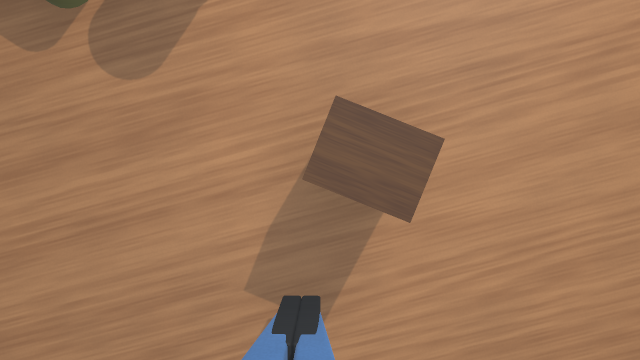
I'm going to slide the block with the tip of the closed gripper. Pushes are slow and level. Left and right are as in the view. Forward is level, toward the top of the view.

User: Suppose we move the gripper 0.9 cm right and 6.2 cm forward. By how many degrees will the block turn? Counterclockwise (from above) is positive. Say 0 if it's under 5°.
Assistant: -41

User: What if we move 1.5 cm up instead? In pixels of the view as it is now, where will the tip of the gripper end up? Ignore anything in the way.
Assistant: (298, 330)
